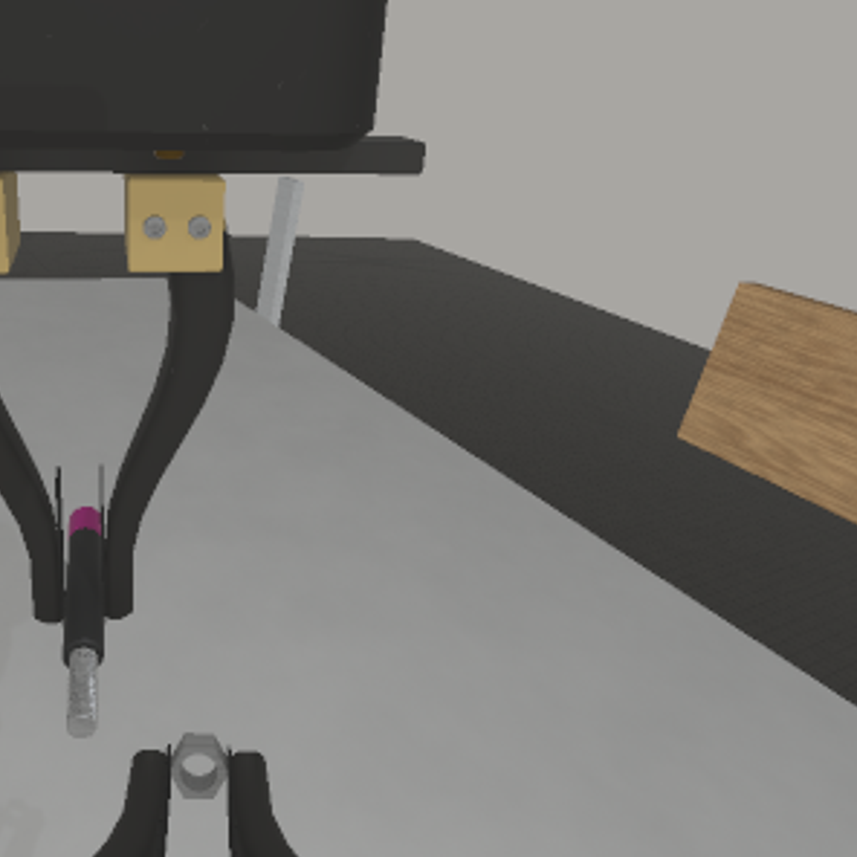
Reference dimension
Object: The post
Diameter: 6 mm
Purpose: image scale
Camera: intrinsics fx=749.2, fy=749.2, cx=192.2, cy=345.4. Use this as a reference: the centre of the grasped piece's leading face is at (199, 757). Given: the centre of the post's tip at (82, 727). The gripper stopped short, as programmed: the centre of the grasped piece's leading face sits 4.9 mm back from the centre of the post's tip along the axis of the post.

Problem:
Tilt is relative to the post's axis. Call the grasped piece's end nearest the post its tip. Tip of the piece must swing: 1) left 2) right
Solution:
1
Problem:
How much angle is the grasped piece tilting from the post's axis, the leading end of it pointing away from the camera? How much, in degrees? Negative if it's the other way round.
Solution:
20
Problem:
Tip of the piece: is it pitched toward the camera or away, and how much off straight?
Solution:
Away, 20°
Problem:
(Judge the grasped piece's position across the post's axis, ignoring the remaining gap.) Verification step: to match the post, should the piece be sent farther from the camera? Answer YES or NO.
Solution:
NO
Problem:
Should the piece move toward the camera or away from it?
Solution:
toward
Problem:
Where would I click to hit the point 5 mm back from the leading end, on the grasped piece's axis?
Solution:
(198, 772)
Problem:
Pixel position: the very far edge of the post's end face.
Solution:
(83, 739)
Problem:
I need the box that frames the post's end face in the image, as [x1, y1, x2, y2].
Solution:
[67, 716, 97, 739]
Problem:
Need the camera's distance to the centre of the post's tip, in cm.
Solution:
16.3 cm
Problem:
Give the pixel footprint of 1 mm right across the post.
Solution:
5.3
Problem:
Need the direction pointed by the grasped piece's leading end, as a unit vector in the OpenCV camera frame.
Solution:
[0.02, 0.00, 1.00]
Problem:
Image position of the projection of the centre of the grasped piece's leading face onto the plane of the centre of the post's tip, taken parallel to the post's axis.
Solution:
(195, 736)
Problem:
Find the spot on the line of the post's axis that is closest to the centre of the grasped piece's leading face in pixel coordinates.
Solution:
(81, 749)
